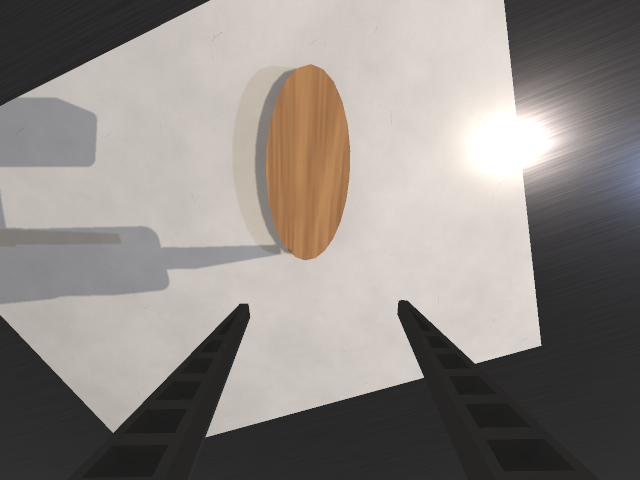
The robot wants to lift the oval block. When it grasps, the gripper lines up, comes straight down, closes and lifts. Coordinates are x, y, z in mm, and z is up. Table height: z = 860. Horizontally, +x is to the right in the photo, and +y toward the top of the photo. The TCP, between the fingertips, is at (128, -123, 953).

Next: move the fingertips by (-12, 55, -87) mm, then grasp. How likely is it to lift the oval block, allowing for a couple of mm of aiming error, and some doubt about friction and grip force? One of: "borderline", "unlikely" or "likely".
likely
